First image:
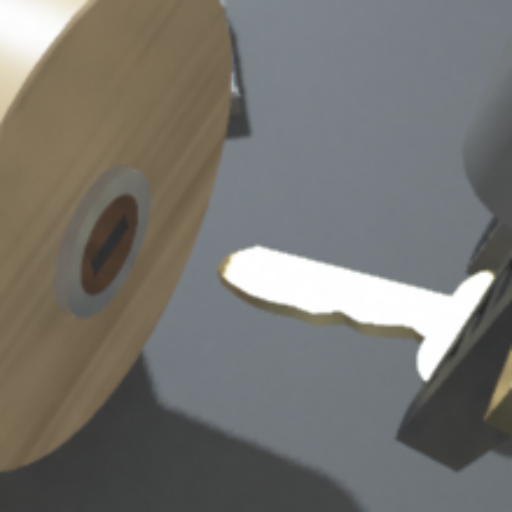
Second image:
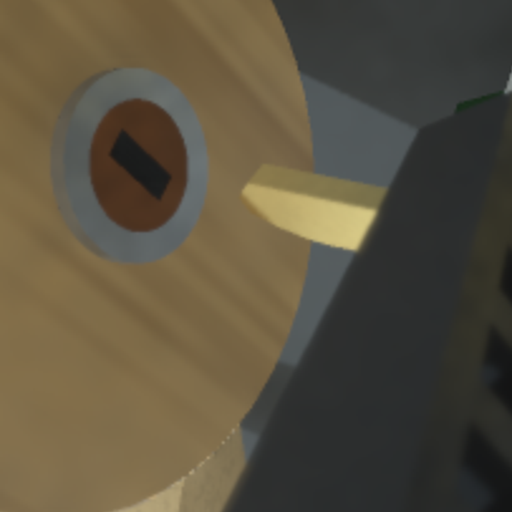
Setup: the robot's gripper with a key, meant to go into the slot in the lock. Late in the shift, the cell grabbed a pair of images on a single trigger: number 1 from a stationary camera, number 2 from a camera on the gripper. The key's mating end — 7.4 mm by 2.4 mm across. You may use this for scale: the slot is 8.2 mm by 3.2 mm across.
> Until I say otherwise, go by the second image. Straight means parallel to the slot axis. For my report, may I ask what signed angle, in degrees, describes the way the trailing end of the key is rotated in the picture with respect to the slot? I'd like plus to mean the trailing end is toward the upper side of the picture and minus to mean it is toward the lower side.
-9°

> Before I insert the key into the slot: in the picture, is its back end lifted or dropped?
Dropped

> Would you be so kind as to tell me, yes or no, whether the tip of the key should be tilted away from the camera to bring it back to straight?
No

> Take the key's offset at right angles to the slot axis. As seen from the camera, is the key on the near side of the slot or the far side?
near

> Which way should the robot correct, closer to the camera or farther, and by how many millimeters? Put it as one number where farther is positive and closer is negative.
+3 mm

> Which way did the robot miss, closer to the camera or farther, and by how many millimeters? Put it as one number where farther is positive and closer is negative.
-3 mm

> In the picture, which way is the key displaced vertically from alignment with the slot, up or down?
Down

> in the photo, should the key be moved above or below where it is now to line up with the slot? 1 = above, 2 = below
1

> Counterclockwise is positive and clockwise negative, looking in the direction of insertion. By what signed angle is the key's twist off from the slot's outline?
-7°

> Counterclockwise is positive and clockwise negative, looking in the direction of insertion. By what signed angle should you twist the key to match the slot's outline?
+7°
